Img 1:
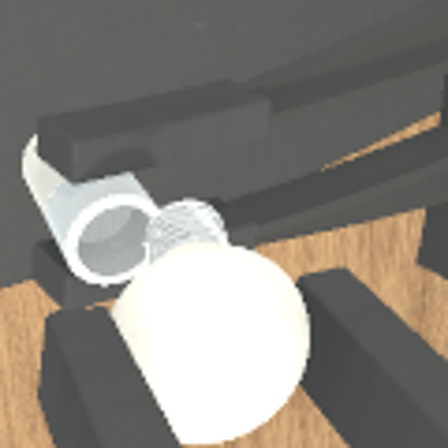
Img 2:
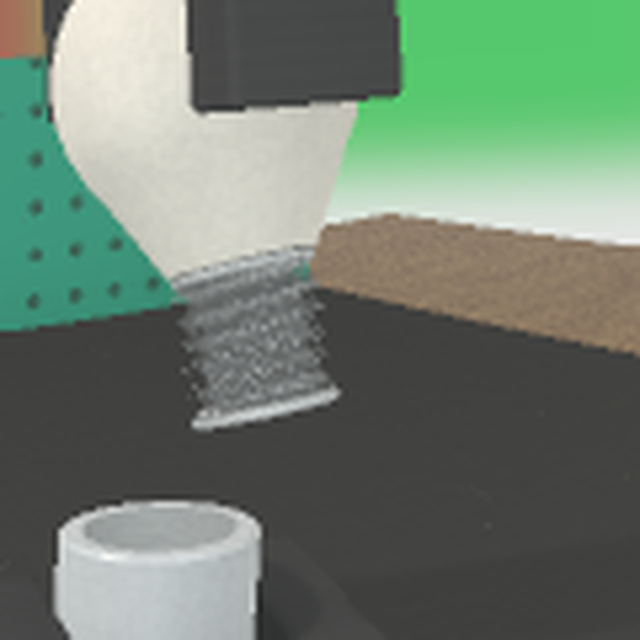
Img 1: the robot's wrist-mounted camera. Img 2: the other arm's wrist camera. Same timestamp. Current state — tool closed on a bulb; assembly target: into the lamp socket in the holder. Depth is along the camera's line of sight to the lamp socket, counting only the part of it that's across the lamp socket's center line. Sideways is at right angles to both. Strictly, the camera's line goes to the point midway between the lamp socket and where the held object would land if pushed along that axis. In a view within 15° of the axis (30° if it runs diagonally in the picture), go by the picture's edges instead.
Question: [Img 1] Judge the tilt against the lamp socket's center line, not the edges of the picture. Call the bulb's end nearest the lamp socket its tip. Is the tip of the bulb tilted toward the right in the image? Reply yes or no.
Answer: yes

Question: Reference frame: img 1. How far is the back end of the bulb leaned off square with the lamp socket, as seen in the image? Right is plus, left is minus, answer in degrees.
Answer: -13.5°

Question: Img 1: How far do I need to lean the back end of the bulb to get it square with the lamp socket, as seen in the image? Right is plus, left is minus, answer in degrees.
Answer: 13.5°

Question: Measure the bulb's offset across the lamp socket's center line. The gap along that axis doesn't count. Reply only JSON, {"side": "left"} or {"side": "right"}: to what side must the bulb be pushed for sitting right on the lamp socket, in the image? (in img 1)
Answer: {"side": "left"}

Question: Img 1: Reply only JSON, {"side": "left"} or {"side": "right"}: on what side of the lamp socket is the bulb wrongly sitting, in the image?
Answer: {"side": "right"}

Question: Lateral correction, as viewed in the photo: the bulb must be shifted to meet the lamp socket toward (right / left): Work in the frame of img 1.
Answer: Left
